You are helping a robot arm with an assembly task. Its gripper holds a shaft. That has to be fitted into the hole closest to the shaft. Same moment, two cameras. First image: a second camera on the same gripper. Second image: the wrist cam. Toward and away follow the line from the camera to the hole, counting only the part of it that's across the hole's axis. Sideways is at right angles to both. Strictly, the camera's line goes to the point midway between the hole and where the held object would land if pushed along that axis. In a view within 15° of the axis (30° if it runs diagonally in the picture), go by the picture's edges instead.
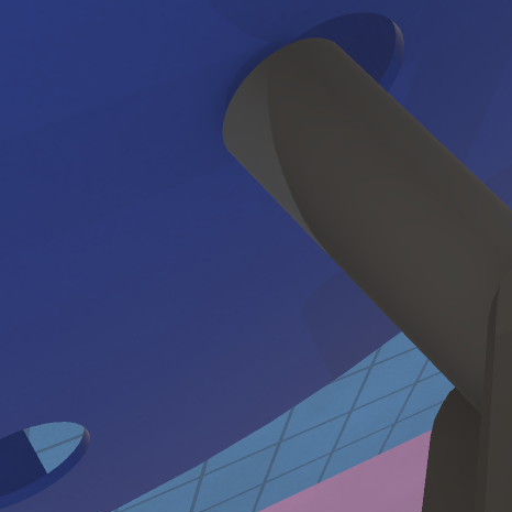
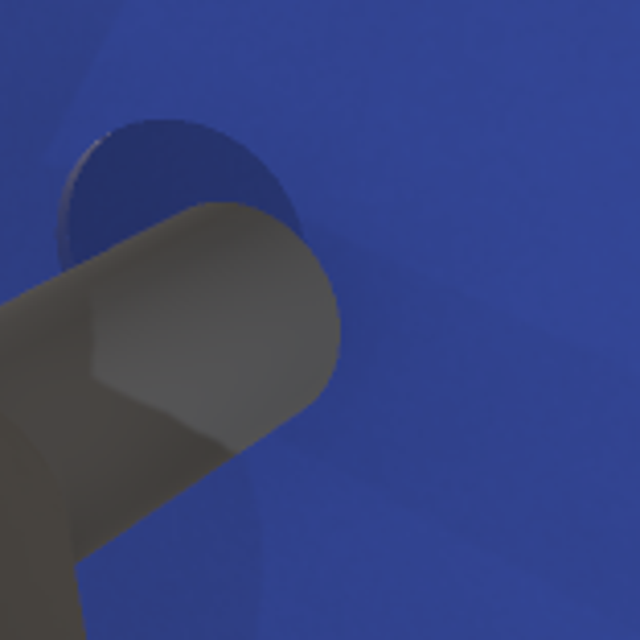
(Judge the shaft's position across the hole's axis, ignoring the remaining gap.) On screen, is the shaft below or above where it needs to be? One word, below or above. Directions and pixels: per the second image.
below
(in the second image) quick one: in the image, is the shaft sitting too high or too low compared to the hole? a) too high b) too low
b
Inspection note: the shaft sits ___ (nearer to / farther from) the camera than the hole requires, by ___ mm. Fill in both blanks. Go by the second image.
Nearer to, 1 mm
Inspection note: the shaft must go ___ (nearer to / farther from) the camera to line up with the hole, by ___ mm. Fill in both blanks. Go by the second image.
Farther from, 1 mm
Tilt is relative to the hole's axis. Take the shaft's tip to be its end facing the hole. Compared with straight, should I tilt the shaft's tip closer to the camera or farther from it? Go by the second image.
Farther from the camera.
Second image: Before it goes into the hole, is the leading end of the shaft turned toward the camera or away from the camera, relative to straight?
toward
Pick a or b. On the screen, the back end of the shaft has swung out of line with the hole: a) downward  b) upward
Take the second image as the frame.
b
